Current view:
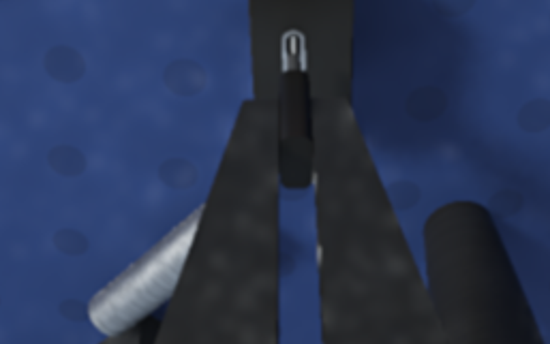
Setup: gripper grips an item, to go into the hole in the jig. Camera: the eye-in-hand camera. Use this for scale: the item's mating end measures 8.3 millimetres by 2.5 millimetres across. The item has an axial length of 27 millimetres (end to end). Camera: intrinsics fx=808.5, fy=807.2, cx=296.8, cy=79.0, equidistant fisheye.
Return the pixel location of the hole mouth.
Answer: (293, 54)

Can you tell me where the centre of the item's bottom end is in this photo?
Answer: (294, 72)

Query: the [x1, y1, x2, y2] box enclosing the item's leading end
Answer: [286, 52, 301, 91]

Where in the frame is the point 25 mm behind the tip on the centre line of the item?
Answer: (296, 156)

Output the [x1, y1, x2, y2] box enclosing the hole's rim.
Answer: [285, 34, 301, 73]

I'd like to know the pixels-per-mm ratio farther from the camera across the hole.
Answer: 4.7

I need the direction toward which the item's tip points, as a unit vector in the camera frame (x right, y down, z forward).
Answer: [-0.02, -0.53, 0.85]

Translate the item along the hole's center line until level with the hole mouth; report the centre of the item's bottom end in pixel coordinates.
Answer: (293, 54)

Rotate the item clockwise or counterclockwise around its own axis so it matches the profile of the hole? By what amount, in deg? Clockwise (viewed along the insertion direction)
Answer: 0°

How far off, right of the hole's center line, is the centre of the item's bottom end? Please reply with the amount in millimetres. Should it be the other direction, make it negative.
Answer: 0.0
